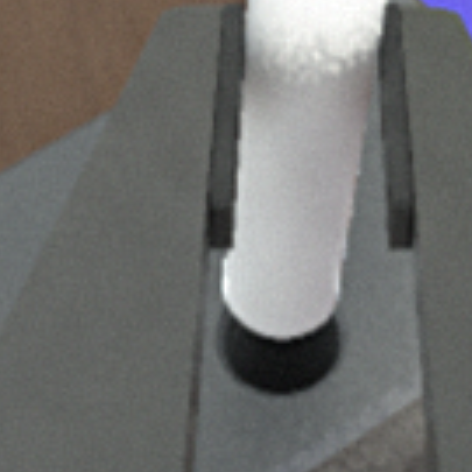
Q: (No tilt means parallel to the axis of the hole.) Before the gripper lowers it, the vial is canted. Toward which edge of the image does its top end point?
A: Right

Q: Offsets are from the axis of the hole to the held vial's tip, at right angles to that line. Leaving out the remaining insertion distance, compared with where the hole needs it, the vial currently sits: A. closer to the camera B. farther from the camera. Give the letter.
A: A

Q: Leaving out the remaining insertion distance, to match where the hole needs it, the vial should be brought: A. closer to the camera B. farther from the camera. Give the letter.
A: B

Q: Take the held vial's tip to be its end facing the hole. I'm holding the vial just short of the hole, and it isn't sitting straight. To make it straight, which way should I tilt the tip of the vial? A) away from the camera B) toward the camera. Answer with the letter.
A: A

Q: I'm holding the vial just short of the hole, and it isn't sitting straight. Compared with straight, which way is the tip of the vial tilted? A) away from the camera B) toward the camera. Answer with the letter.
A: B

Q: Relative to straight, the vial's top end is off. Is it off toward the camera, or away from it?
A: away
